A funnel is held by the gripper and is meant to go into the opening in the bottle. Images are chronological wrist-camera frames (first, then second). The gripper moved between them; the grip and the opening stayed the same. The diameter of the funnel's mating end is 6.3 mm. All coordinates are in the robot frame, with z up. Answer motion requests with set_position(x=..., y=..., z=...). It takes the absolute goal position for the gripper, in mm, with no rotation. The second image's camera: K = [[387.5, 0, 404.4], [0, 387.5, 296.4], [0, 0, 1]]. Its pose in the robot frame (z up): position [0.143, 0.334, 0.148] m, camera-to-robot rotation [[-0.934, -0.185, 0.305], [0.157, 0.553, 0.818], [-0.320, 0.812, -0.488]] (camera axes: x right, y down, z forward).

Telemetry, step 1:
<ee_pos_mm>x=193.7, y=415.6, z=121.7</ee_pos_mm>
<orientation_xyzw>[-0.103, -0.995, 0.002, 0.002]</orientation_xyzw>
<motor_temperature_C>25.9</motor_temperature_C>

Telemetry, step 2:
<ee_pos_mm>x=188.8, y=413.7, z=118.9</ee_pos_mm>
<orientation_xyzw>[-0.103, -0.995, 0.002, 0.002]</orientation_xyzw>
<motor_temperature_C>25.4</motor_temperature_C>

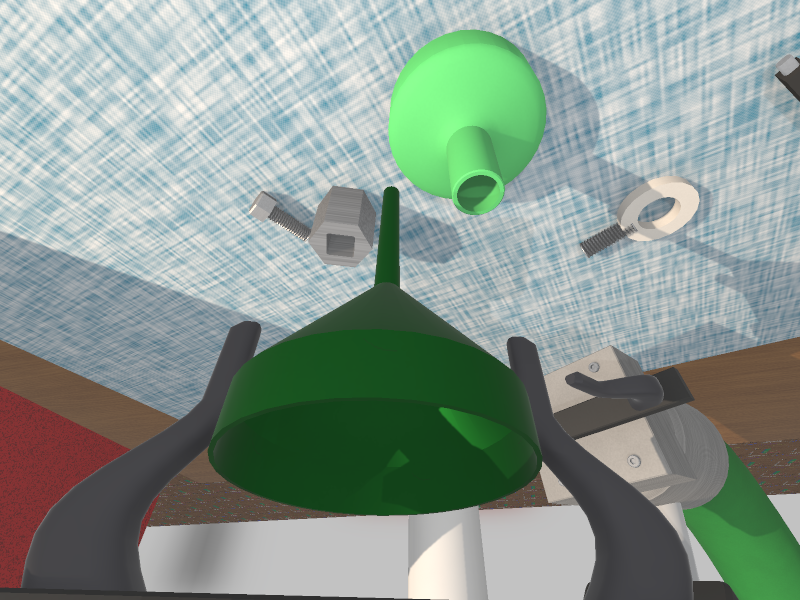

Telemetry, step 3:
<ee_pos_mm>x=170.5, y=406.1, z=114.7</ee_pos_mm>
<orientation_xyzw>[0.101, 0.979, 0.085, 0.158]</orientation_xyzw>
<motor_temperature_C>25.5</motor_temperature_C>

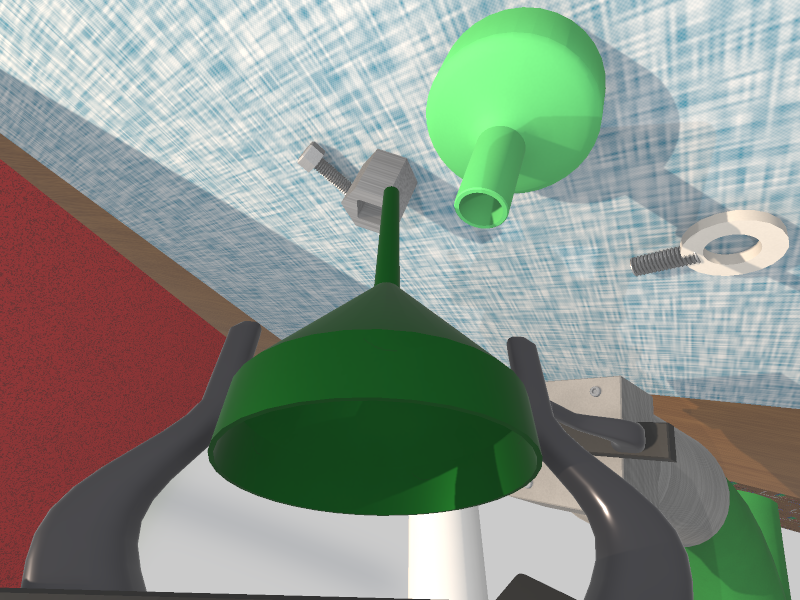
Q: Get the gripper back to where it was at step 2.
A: set_position(x=188.8, y=413.7, z=118.9)
